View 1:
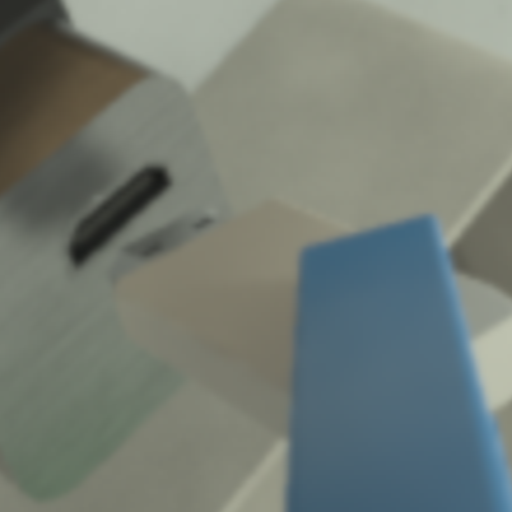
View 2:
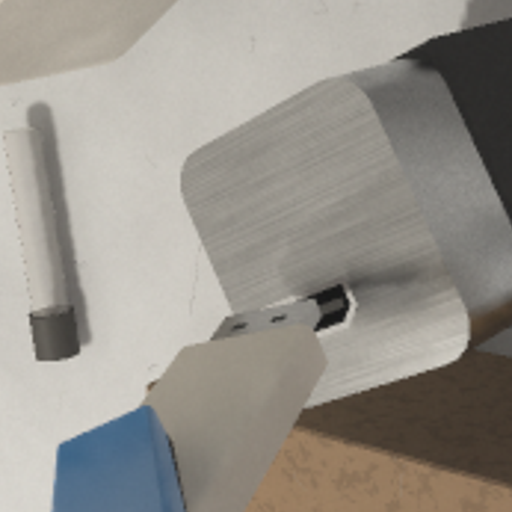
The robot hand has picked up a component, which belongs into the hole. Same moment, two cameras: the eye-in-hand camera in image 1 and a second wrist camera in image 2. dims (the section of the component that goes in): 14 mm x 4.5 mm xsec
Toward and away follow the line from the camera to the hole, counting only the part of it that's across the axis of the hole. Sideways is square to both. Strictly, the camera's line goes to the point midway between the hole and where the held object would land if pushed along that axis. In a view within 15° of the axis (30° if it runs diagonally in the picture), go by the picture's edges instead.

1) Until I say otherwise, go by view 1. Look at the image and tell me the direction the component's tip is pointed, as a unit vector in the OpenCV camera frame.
[-0.51, -0.10, 0.86]

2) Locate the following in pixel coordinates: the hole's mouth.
(117, 210)

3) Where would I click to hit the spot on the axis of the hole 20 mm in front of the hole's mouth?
(245, 287)

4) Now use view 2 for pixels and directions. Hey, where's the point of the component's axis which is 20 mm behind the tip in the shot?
(222, 402)

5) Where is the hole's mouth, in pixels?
(309, 315)

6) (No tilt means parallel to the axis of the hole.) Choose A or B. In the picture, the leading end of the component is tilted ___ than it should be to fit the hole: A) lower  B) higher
B

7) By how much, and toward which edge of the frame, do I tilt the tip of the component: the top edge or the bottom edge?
19° toward the bottom edge

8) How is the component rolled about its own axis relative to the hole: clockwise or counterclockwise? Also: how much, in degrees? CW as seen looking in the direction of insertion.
11° clockwise

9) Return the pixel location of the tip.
(276, 320)

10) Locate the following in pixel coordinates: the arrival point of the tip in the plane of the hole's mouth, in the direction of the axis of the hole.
(306, 306)

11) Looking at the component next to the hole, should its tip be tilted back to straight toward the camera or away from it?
Its tip should be tilted back toward the camera.

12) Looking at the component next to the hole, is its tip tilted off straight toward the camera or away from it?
Its tip is tilted off away from the camera.

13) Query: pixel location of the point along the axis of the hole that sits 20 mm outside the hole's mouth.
(223, 356)

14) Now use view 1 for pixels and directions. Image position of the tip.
(165, 246)

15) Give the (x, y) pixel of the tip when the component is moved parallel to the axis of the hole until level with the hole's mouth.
(121, 219)
